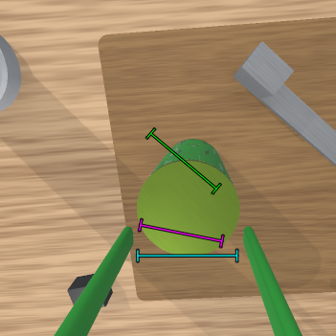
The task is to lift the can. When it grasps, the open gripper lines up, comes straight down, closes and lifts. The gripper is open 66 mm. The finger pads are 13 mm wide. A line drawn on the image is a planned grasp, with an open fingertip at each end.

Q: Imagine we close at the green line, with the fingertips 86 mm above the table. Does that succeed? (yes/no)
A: no
